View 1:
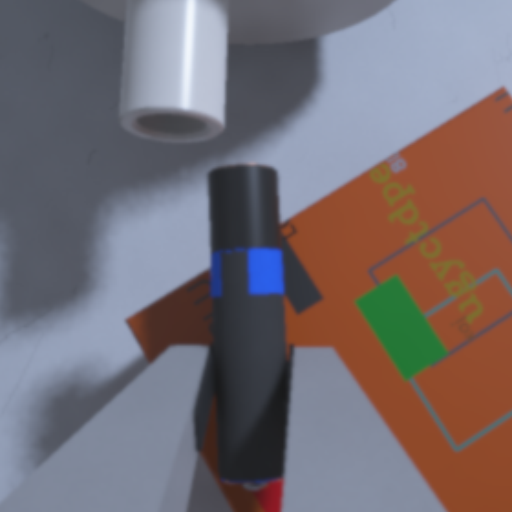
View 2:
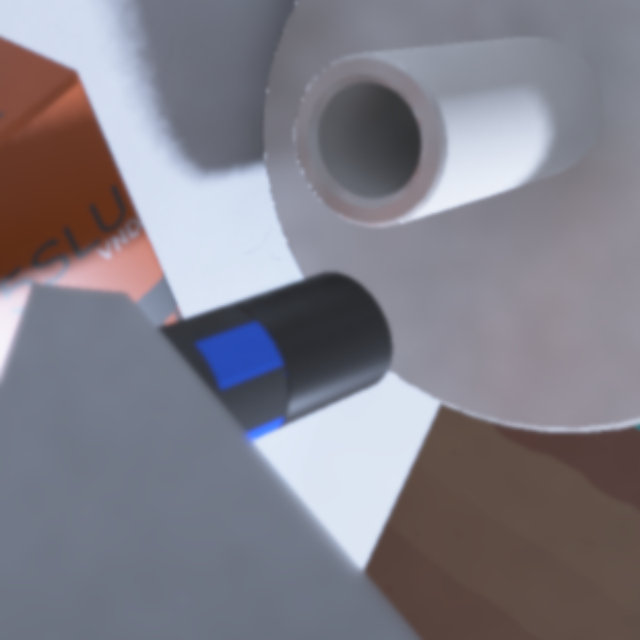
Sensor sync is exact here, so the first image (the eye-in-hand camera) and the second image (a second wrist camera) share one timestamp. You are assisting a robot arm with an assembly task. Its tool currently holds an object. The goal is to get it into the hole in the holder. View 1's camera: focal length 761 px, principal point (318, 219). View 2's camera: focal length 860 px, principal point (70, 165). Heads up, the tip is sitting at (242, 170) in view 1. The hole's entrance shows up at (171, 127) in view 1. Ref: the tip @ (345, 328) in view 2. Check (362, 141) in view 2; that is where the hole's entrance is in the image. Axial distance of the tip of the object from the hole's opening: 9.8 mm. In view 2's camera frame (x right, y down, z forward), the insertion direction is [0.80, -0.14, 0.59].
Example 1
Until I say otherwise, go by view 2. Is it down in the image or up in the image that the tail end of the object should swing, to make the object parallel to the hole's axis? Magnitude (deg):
0°
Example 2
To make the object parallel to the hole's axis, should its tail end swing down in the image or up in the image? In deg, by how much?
0°
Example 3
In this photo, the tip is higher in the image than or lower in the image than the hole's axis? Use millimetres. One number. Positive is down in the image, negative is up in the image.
15.7
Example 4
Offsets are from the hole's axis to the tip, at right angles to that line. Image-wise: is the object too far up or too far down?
Too far down
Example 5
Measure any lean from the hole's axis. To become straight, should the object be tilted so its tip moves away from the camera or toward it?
It should be tilted so its tip moves away from the camera.
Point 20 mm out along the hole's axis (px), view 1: (165, 247)
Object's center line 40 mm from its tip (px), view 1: (254, 447)
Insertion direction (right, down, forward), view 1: [0.01, -0.98, 0.21]
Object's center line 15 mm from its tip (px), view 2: (214, 379)
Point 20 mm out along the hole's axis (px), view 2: (217, 171)
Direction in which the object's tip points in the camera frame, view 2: [0.84, -0.17, 0.51]
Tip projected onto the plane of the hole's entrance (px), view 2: (408, 302)
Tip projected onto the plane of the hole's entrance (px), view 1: (244, 107)
